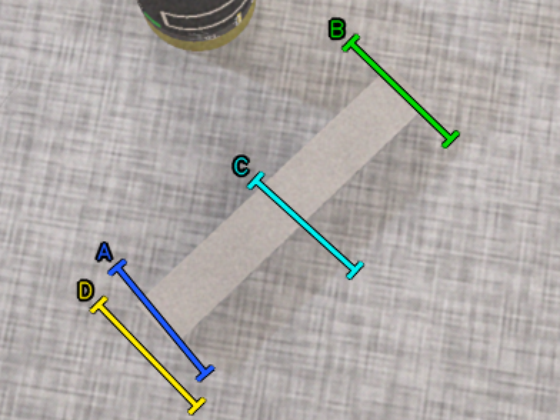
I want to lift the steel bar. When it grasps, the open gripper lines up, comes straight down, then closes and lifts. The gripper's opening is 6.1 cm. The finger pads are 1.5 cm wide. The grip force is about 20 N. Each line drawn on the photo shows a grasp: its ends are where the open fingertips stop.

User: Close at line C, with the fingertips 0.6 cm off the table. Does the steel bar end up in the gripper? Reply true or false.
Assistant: true
